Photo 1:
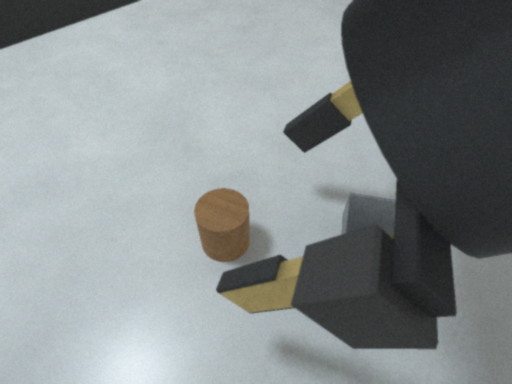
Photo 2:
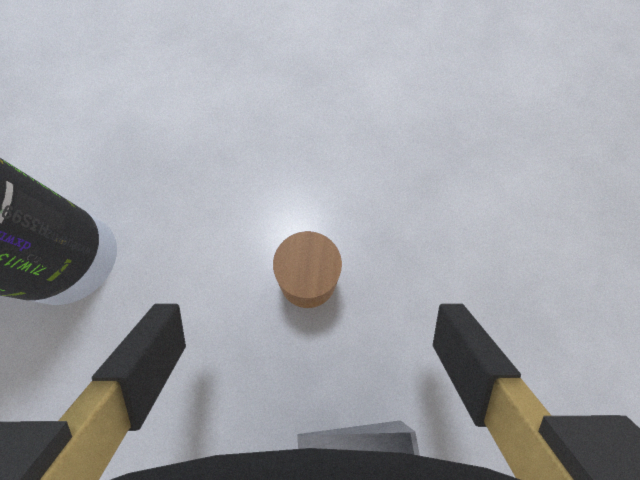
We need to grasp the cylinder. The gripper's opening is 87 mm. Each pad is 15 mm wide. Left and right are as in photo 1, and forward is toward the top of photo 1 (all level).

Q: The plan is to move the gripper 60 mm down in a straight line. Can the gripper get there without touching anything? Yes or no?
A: No
